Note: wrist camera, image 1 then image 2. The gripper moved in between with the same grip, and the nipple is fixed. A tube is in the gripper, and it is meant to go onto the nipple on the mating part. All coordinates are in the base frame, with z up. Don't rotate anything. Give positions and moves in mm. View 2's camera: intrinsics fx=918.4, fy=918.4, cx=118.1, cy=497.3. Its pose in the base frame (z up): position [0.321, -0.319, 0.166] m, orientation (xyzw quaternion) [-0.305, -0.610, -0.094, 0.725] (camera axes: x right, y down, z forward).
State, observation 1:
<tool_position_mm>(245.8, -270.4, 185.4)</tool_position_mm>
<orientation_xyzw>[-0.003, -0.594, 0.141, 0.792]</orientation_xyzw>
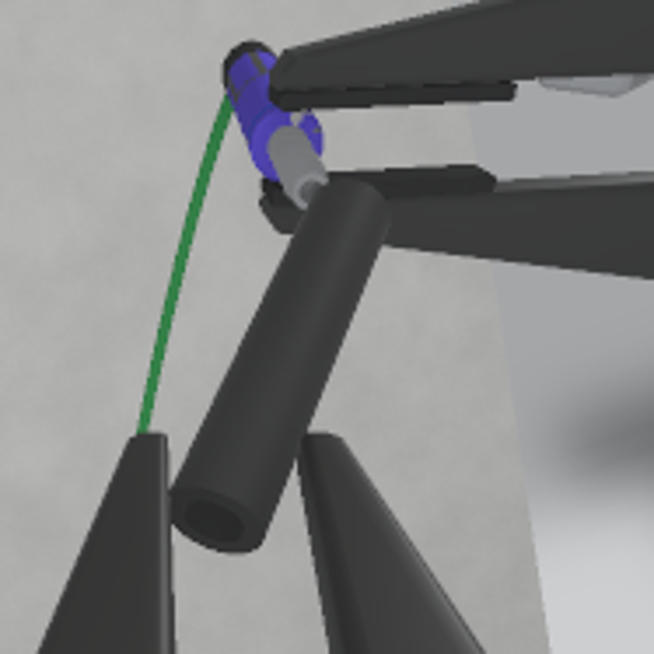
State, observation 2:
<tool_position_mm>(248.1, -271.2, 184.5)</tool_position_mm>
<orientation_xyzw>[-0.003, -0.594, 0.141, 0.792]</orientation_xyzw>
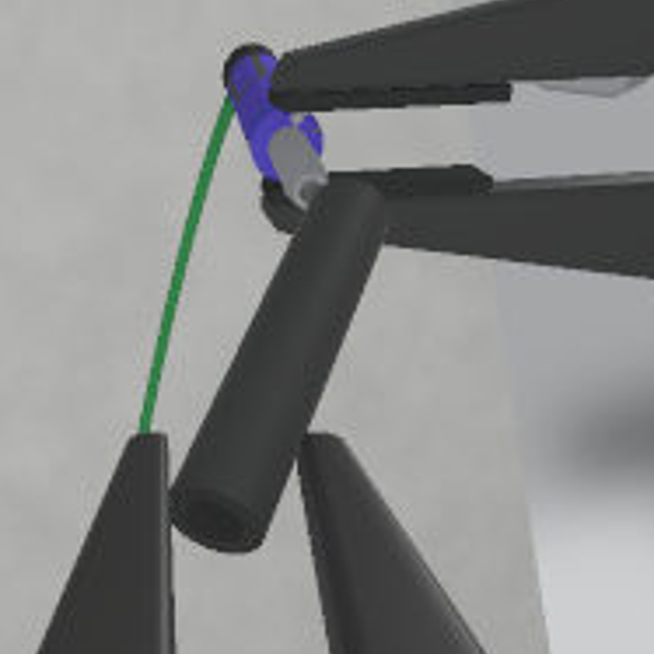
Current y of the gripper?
-271.2 mm
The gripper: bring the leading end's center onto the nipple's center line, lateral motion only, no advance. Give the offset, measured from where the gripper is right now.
(-0.8, -0.7, -3.0)
